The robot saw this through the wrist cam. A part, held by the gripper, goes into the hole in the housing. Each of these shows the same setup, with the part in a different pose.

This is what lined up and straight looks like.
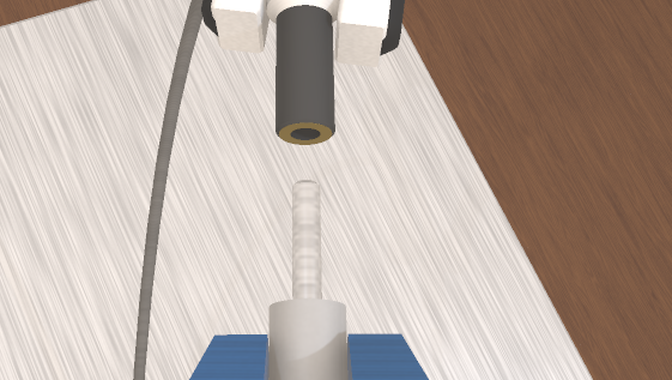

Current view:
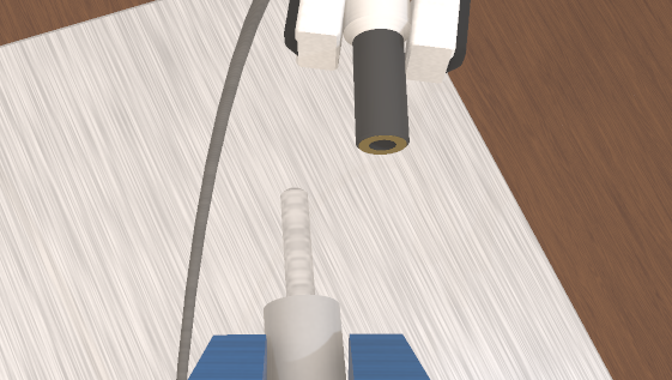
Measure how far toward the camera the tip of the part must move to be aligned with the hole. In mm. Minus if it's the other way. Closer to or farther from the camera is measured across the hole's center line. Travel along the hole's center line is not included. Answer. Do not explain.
-10.8

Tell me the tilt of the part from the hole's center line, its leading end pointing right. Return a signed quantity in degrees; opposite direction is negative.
-4

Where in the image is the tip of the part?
(293, 191)

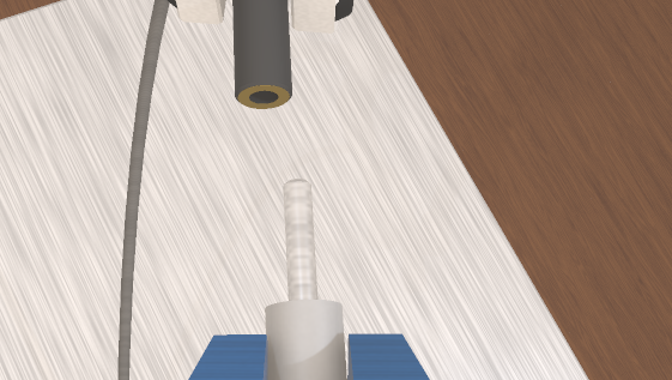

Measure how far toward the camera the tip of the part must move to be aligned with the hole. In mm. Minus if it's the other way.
-2.1

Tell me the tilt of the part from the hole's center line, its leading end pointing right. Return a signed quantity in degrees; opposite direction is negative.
0

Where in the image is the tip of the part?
(297, 181)

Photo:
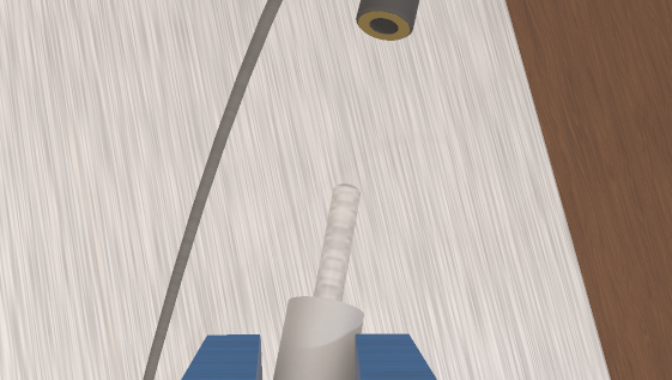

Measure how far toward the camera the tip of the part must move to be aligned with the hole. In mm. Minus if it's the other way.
3.0

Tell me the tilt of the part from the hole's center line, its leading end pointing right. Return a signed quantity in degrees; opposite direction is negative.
-3

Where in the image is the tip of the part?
(347, 187)

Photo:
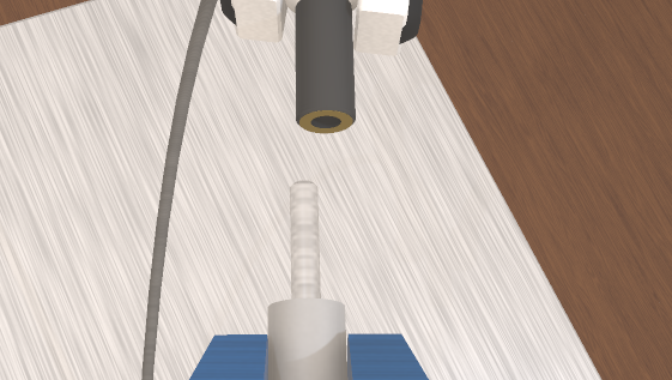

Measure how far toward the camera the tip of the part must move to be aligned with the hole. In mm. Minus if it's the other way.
1.2

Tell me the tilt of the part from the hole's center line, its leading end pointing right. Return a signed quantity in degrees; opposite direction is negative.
-1

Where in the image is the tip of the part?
(303, 183)

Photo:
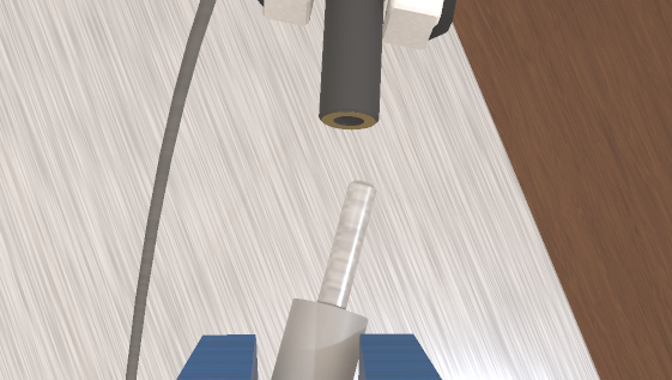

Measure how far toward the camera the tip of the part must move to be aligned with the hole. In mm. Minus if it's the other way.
-2.2

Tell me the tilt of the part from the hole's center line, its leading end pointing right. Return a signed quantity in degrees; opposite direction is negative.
12

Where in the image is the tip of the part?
(363, 183)

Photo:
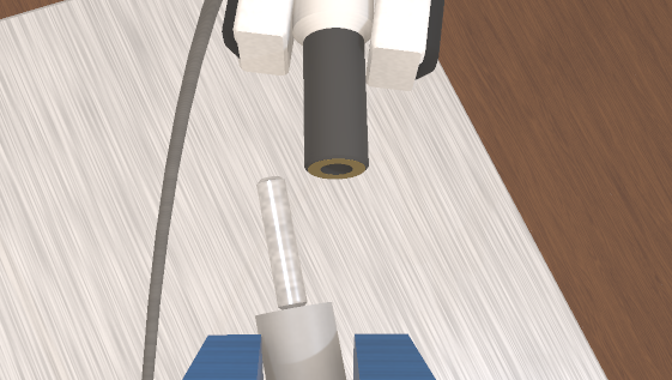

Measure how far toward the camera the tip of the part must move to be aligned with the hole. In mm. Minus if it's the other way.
2.1

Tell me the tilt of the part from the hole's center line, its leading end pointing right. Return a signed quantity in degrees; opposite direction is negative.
-10

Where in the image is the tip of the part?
(270, 178)

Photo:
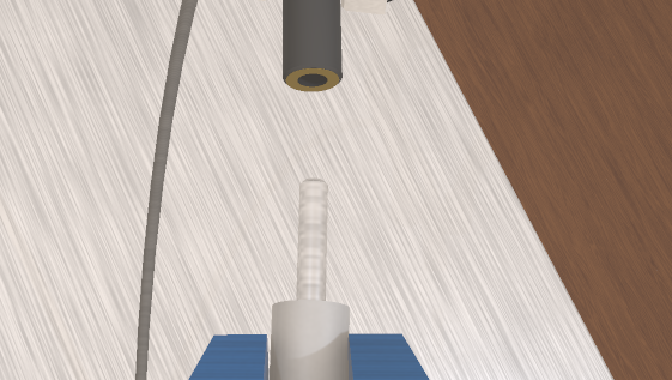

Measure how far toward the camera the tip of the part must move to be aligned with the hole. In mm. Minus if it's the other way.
1.4

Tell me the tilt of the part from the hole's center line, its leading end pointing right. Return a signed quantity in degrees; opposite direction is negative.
2

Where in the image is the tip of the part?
(313, 181)
